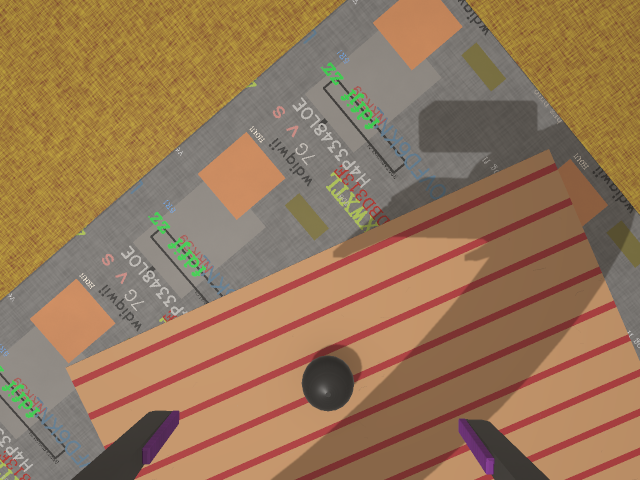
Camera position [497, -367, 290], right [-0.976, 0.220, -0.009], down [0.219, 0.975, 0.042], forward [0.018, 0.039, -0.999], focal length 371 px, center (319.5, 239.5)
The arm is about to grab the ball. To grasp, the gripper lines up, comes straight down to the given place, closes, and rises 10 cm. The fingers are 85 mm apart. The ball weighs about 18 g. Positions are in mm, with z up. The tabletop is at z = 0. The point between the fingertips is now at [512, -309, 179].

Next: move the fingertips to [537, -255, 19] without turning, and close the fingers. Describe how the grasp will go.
It's held firmly, and lifts cleanly.

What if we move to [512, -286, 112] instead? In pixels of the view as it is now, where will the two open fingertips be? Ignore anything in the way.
[243, 391] and [417, 395]

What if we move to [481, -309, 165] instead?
[282, 376] and [531, 383]
